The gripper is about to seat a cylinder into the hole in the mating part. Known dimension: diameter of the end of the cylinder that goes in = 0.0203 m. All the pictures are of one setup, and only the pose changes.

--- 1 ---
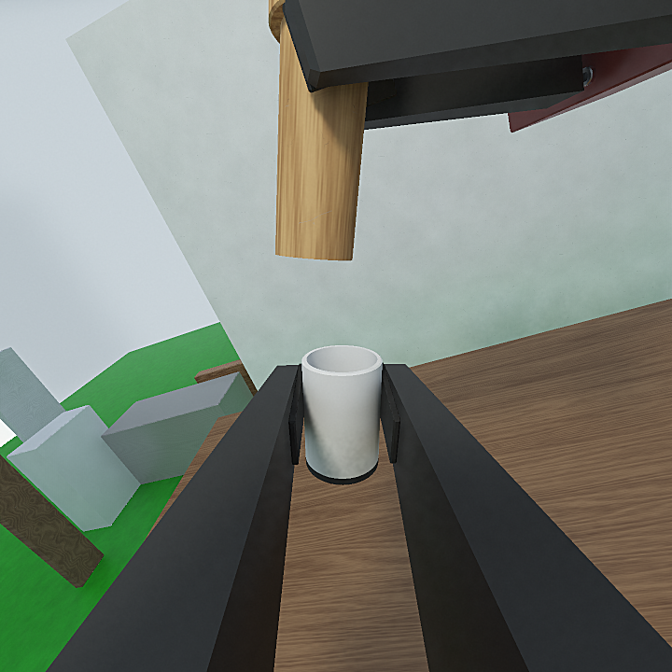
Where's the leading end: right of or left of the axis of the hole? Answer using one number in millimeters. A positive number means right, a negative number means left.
-7.3
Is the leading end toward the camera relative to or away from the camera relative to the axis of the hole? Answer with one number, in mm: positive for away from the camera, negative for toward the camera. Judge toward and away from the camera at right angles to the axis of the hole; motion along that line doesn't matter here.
-0.7
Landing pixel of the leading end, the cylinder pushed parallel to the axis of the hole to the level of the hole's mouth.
(316, 359)

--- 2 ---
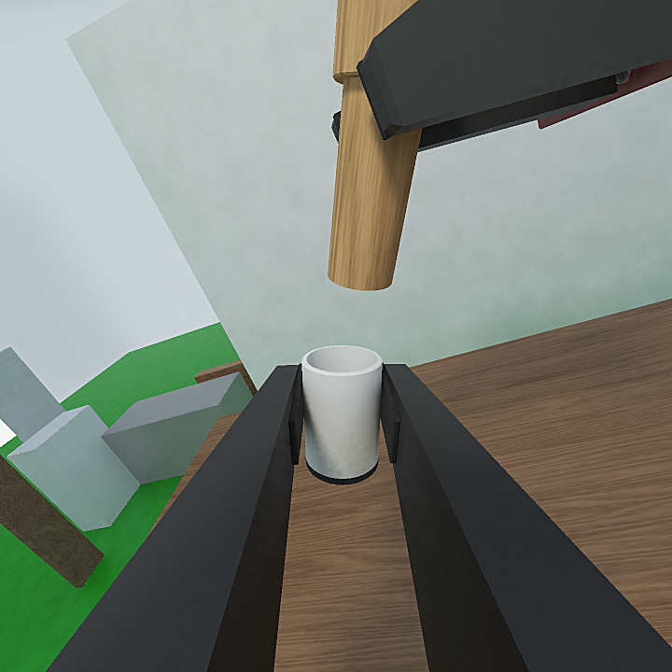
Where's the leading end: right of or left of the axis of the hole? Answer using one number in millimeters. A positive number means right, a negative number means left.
5.3
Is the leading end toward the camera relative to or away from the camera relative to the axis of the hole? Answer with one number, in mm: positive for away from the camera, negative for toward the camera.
13.8
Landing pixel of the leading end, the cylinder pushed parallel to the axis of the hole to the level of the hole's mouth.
(358, 343)

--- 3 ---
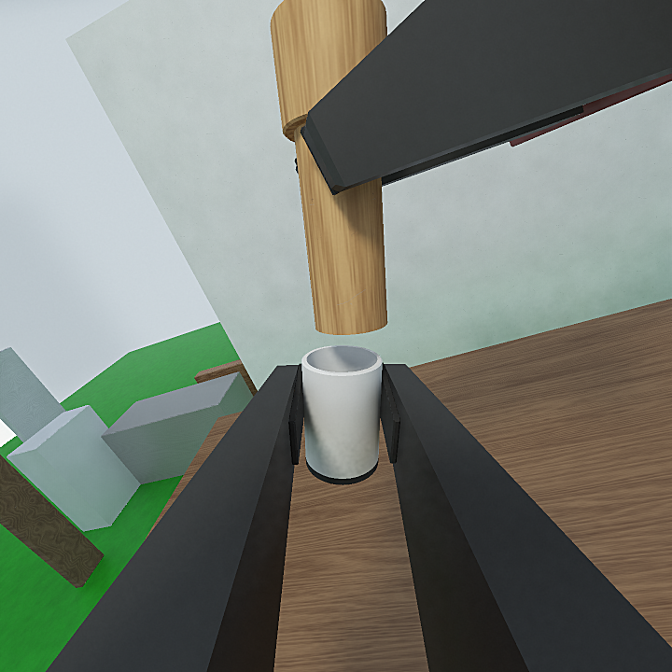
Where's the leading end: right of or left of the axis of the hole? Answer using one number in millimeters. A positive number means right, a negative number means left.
2.7
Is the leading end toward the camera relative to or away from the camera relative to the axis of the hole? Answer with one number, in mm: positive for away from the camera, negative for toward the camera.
-0.6
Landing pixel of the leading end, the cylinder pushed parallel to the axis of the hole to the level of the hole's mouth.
(350, 358)

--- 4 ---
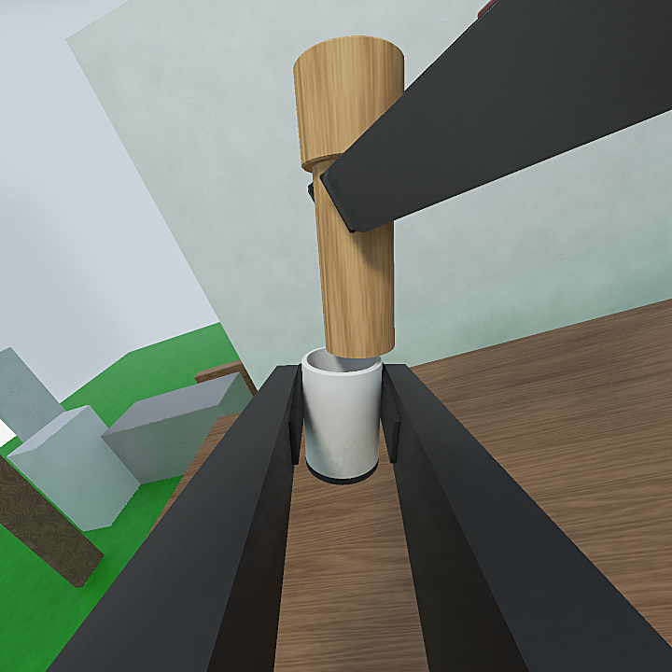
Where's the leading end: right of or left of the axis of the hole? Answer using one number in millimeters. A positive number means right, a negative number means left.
5.3
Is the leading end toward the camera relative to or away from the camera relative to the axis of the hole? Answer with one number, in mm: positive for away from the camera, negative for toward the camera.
2.3
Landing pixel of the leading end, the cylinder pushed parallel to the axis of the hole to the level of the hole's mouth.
(359, 355)

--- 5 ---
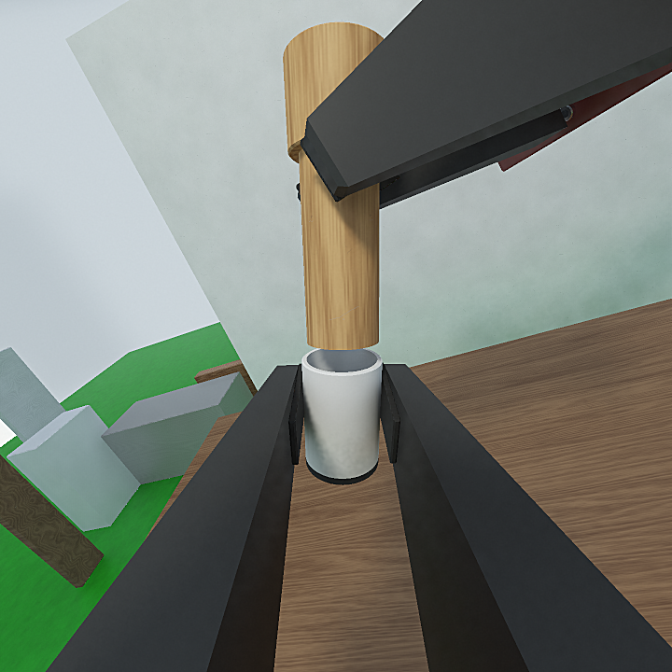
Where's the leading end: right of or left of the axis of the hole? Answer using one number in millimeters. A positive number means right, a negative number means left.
0.3
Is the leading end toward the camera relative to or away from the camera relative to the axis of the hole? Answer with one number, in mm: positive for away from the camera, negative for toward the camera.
-1.7
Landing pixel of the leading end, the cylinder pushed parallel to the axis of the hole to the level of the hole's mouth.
(342, 360)

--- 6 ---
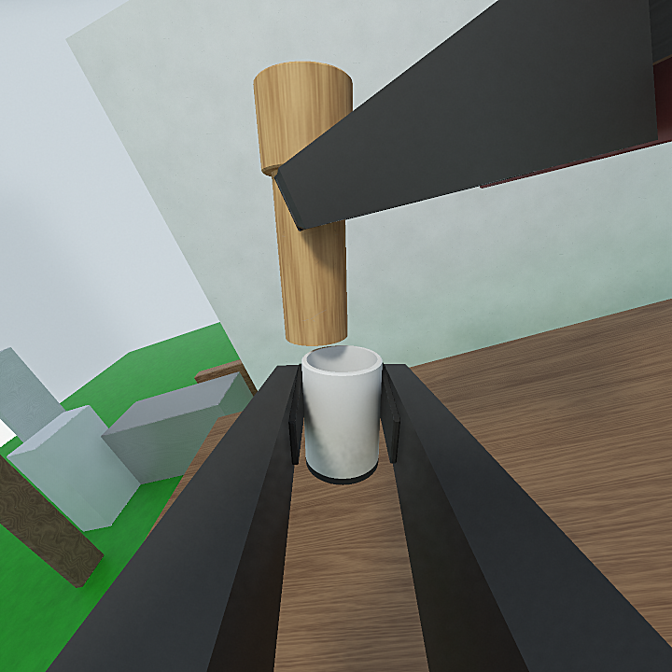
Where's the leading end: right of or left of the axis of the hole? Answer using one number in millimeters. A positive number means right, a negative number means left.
-7.6
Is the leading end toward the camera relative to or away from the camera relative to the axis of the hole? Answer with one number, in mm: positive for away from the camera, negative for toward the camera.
12.5
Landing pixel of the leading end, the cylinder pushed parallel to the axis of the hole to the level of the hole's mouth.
(317, 344)

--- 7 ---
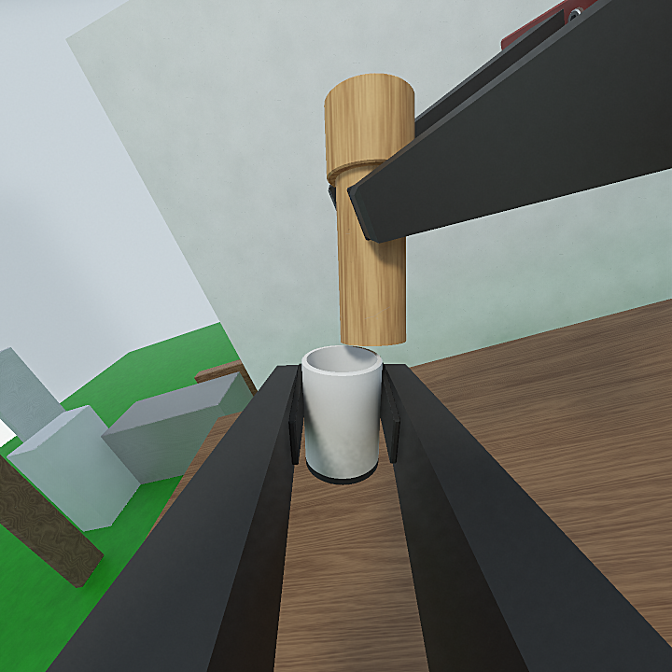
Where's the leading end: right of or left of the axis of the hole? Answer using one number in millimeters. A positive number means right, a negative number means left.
9.4
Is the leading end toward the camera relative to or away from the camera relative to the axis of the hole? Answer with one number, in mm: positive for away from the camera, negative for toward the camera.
8.0
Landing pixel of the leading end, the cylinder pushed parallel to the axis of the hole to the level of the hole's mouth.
(372, 349)

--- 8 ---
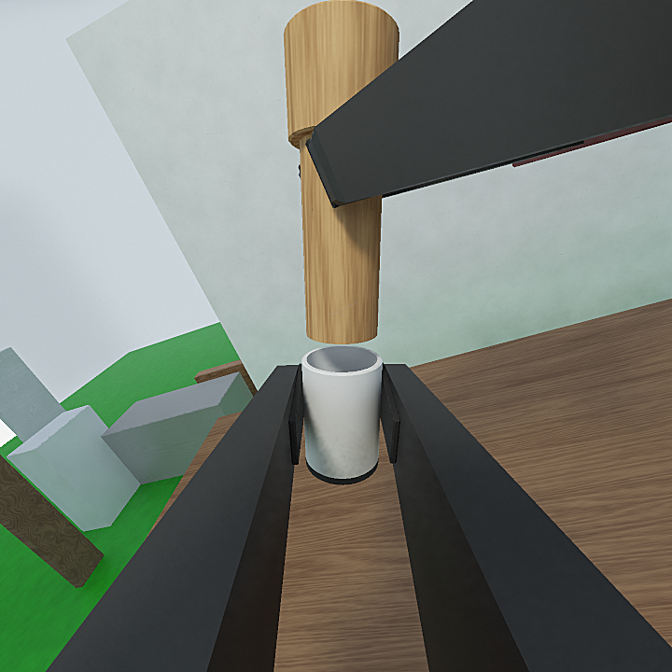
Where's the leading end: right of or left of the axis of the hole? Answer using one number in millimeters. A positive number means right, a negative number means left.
0.0
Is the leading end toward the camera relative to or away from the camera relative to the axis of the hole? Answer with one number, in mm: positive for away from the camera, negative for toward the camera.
0.0
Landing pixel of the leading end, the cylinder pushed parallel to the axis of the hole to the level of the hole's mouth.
(341, 358)
